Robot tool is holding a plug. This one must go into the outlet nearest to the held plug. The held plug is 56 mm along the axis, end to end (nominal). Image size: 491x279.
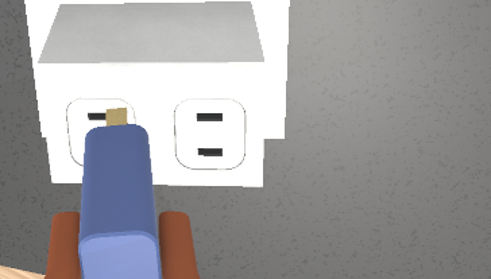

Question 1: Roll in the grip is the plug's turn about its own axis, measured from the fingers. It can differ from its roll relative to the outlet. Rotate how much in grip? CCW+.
-5.2°
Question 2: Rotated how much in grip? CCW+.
+5.2°
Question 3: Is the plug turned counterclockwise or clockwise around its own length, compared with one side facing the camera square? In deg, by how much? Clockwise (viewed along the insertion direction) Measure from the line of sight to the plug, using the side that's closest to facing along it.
counterclockwise, 4.5 degrees
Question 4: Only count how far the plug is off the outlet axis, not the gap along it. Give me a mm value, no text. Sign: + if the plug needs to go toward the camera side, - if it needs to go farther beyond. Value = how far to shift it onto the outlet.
-3.8
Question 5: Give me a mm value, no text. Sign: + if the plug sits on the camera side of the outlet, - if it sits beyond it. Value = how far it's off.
3.8
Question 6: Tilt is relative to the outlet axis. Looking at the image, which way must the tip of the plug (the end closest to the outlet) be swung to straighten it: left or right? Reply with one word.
right
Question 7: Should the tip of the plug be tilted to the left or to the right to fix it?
The tip should be tilted to the right.
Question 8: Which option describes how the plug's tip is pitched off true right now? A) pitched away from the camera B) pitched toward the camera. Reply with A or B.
A
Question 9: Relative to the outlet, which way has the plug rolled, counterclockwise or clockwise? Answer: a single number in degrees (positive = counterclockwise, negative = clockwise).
+1.9
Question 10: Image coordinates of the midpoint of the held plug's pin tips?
[118, 127]
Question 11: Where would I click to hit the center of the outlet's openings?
[101, 134]
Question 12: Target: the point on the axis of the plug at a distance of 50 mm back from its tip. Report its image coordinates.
[121, 257]
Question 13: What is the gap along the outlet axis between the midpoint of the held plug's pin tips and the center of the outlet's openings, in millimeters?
0.4 mm
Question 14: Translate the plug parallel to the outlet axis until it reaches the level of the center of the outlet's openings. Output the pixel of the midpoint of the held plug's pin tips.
[118, 126]
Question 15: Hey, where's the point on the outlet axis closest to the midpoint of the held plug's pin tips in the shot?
[101, 134]
